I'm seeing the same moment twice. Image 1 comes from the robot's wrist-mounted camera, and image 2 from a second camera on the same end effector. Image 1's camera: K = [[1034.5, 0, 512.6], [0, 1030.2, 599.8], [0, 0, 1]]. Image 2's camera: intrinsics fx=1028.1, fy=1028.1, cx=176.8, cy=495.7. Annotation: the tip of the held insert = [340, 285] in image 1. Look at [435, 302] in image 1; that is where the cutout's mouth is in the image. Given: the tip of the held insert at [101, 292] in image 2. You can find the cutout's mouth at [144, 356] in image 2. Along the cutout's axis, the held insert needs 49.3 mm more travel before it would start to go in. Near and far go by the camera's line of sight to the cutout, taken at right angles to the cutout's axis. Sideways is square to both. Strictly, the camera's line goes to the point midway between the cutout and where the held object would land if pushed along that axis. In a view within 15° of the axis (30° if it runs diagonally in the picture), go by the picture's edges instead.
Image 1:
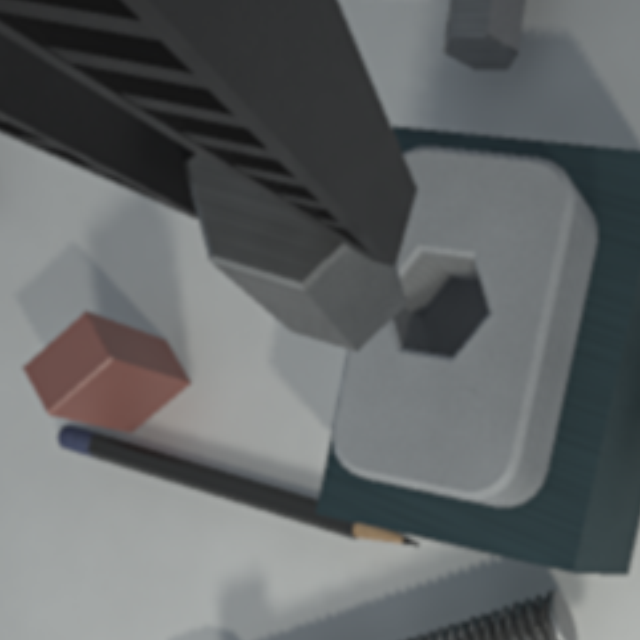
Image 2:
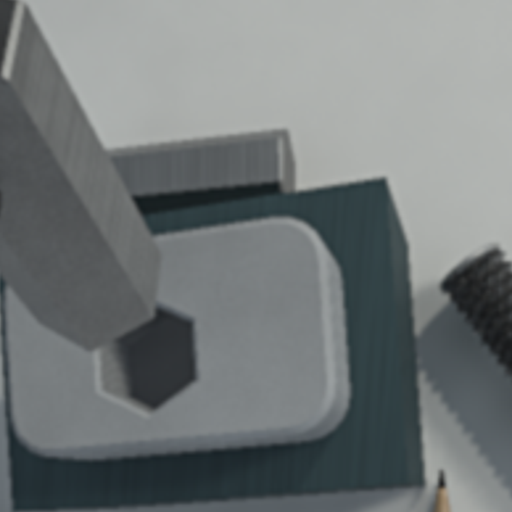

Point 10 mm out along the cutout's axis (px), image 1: [418, 290]
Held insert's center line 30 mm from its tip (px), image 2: [31, 187]
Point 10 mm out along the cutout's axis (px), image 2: [129, 350]
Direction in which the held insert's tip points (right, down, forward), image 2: [0.29, 0.35, 0.89]
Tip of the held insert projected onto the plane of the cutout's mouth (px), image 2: [182, 334]
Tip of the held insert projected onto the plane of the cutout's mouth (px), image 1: [442, 345]

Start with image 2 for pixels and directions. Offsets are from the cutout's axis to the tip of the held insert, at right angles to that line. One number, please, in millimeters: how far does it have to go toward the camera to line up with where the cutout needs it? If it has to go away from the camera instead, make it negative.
-6.0 mm

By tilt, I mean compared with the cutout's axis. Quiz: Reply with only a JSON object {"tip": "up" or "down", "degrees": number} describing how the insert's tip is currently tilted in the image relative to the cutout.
{"tip": "down", "degrees": 18.0}

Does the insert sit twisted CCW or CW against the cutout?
It sits twisted 4.6° CW.

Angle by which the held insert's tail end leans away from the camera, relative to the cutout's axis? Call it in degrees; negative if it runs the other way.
9.9

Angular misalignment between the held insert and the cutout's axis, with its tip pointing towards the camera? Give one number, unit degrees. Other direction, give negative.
9.9

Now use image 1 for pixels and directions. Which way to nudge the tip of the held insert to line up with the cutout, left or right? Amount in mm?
Left, 1.7 mm

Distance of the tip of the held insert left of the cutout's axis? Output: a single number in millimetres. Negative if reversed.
-1.7

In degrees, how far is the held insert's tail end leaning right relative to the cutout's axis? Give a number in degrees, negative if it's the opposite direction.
19.8

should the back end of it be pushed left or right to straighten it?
left
